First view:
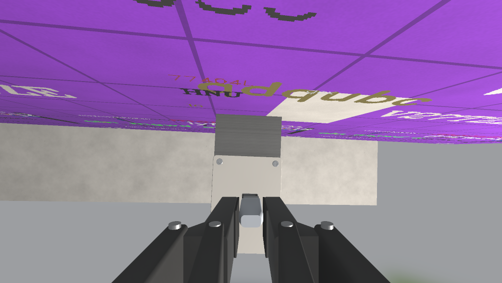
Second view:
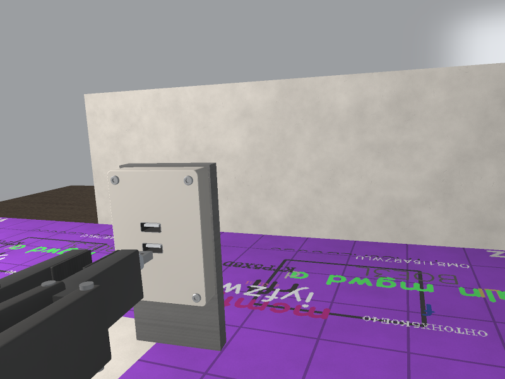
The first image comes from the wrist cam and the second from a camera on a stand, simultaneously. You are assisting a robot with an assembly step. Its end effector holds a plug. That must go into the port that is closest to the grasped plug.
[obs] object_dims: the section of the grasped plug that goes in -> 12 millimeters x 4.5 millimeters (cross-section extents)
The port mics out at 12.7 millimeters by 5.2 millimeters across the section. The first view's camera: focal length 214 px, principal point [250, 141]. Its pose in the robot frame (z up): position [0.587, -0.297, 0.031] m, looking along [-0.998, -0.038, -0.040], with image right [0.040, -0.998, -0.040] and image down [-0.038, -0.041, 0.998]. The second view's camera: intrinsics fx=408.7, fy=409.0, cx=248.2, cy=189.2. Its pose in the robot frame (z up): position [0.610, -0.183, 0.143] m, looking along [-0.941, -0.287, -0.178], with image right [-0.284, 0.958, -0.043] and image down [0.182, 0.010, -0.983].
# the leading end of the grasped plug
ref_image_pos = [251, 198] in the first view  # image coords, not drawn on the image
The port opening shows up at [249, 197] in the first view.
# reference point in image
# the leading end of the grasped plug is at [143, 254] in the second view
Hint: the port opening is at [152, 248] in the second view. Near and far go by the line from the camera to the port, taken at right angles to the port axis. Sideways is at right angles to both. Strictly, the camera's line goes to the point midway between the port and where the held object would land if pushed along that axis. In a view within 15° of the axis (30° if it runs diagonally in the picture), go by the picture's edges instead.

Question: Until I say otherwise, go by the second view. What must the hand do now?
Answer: Swing the plug's tail end 3° to the far side, pivoting on its tip. Turn it 2° clockwise, as seen from its tail end. Move the plug 0.8 mm to the near side. Then guide it straight in.
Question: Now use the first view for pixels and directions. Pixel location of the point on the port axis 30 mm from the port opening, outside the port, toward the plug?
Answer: [251, 206]
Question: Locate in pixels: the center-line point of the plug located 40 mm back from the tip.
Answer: [251, 217]
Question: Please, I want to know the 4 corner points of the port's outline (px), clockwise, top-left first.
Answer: [242, 193], [257, 194], [257, 200], [242, 200]
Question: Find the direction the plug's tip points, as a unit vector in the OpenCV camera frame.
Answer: [0.00, 0.00, 1.00]
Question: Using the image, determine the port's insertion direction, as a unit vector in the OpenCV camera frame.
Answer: [-0.04, 0.04, 1.00]
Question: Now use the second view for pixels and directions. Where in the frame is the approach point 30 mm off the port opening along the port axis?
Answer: [122, 266]
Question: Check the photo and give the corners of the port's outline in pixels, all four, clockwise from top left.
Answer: [142, 243], [162, 244], [162, 253], [143, 251]
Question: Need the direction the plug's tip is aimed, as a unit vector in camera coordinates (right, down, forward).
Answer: [0.25, -0.14, 0.96]
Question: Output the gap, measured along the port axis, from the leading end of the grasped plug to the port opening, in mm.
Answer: 9.5 mm
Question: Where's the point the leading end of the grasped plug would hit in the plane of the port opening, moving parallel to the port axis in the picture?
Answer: [151, 249]
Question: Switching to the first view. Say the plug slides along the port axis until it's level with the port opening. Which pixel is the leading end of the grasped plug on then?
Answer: [250, 196]
